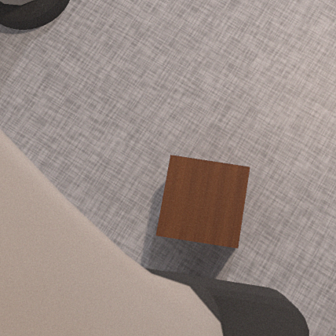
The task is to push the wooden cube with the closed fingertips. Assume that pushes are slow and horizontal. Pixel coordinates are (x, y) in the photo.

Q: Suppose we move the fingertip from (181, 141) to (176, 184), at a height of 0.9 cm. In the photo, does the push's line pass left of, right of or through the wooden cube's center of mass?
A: Left of it

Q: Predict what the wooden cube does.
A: It slides, and turns counterclockwise by about 20° (seen from above).
